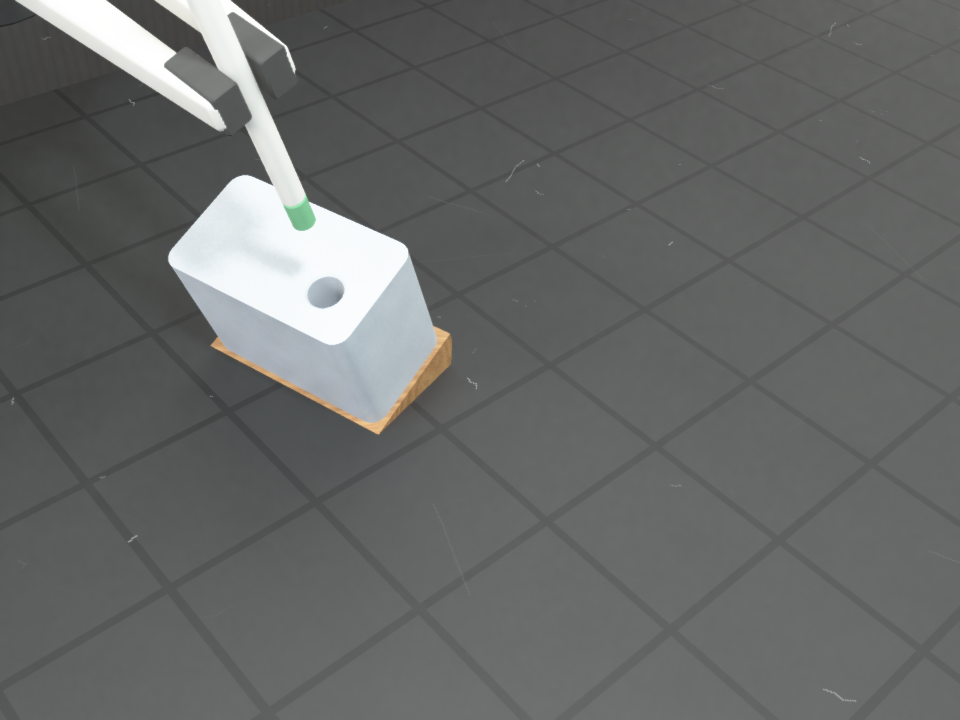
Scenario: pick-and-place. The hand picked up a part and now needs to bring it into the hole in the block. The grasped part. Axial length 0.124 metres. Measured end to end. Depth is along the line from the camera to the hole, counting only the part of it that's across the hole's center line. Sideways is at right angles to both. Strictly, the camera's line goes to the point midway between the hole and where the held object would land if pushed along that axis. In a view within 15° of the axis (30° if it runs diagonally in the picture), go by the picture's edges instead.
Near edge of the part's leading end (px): (307, 229)
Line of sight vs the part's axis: 41°
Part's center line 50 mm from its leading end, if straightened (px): (249, 101)
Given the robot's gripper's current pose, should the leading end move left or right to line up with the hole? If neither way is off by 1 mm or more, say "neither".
Left
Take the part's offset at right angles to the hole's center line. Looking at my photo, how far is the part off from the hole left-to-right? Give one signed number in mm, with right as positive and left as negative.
+3.0 mm
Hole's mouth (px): (325, 291)
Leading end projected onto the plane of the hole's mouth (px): (333, 285)
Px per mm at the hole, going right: 3.2
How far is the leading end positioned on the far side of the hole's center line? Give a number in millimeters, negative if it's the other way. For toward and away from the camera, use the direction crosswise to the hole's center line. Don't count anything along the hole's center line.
0.9
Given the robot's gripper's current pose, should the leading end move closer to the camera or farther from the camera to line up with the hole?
Closer
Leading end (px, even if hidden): (304, 223)
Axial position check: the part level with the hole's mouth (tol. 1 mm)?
No
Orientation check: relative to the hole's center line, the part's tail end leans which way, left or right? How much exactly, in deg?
0°
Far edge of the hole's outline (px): (318, 277)
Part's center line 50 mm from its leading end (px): (249, 101)
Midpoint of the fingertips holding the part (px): (256, 91)
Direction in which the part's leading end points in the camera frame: [0.14, 0.50, 0.85]
